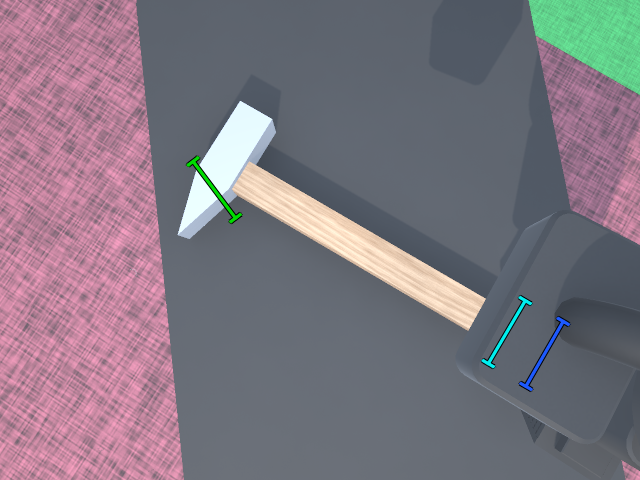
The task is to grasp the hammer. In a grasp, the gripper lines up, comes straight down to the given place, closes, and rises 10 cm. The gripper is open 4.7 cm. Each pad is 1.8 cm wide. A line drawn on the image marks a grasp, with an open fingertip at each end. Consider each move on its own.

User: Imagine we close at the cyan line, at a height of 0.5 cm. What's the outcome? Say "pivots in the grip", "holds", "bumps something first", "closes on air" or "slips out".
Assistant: pivots in the grip

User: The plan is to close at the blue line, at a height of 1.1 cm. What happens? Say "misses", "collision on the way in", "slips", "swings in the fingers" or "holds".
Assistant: swings in the fingers
